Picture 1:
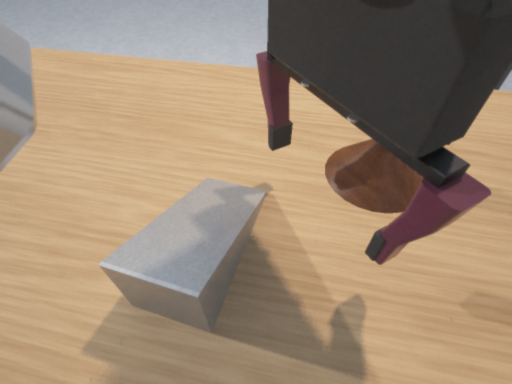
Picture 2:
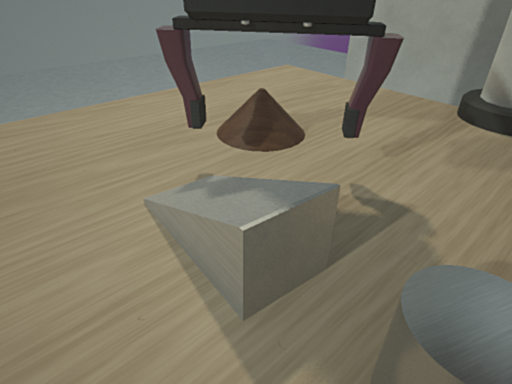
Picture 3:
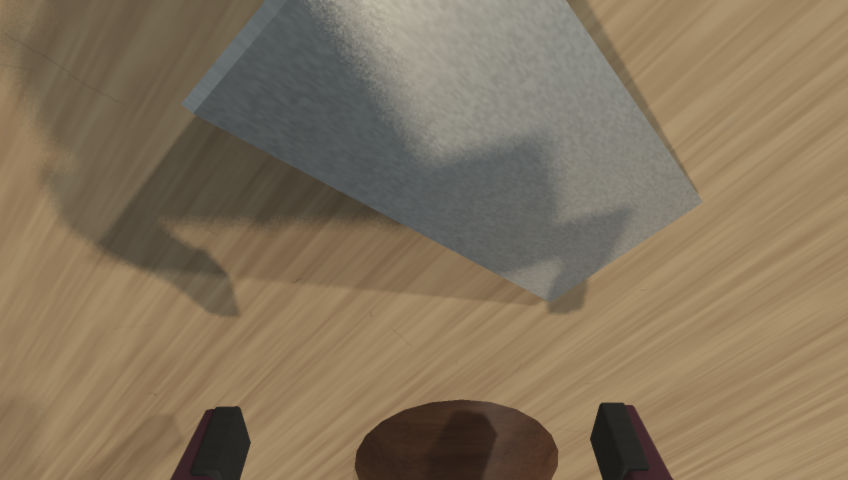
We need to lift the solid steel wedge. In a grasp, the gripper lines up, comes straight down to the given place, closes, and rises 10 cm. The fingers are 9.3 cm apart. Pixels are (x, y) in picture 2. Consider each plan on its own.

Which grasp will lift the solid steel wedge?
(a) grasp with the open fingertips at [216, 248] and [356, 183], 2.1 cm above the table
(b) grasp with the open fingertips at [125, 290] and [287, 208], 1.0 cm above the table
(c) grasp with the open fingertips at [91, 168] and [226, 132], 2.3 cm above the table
(b)

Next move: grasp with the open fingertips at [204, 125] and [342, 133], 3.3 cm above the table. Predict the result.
The fingers miss it, and close on air.

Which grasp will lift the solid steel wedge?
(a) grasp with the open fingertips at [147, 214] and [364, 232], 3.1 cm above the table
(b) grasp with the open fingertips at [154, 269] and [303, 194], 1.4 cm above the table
(b)

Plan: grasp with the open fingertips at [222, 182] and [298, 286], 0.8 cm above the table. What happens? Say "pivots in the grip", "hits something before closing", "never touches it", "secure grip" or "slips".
hits something before closing

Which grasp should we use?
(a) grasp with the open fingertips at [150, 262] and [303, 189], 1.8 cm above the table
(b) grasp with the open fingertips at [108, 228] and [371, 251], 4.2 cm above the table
(a)

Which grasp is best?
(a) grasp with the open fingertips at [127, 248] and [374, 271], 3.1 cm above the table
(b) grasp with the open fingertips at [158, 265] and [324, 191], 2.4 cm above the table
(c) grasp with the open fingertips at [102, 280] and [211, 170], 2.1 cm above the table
(b)

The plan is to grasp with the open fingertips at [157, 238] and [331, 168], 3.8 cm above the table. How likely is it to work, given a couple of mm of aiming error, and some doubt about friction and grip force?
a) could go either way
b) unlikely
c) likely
a
